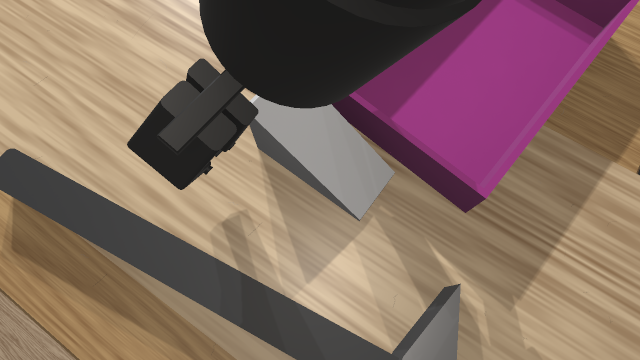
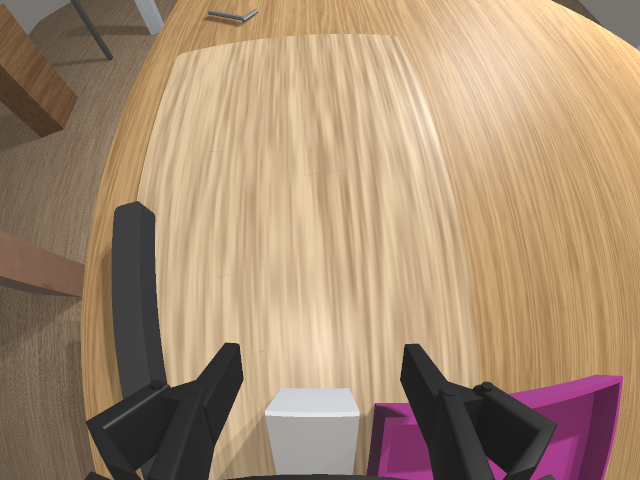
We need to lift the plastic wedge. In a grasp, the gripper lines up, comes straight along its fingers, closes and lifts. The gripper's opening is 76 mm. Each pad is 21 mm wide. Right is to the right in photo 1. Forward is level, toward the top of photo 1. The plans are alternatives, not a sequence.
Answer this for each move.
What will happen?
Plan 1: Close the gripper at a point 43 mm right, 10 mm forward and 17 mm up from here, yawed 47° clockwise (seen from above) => It slips out as the fingers close.
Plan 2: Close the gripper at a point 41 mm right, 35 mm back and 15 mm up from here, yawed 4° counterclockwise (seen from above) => The fingers miss it, and close on air.
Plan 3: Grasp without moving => It's held firmly, and lifts cleanly.
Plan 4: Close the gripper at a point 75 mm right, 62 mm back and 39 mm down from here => A finger hits the tray on the way in.
